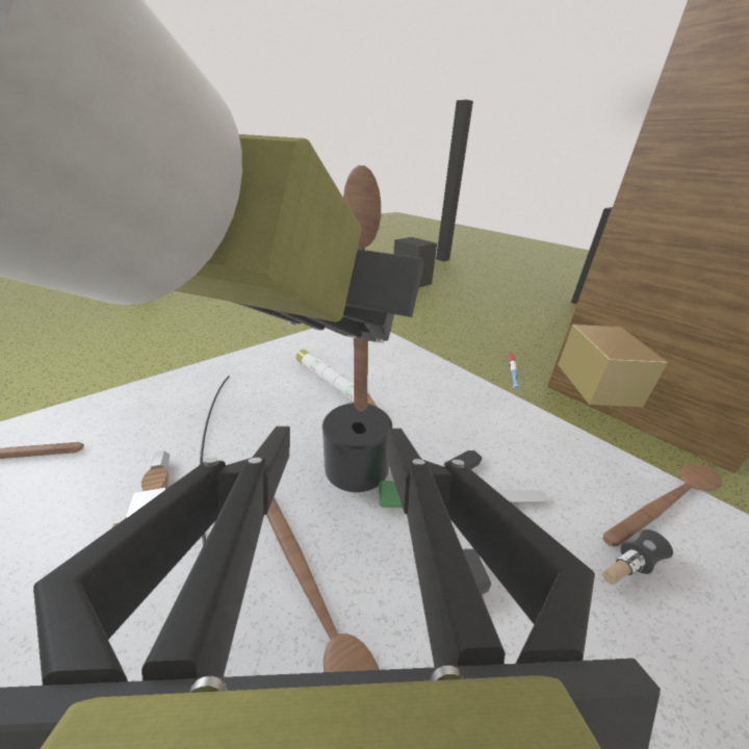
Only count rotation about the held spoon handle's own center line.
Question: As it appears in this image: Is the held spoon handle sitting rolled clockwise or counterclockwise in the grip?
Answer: clockwise
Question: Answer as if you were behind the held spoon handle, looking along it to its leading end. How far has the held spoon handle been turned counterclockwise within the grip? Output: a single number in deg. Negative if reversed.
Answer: -20
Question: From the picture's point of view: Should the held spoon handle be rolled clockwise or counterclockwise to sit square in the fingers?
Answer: counterclockwise
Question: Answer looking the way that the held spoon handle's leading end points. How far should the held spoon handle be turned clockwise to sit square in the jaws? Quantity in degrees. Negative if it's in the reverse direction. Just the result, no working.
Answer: -20
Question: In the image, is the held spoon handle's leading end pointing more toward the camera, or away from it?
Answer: away
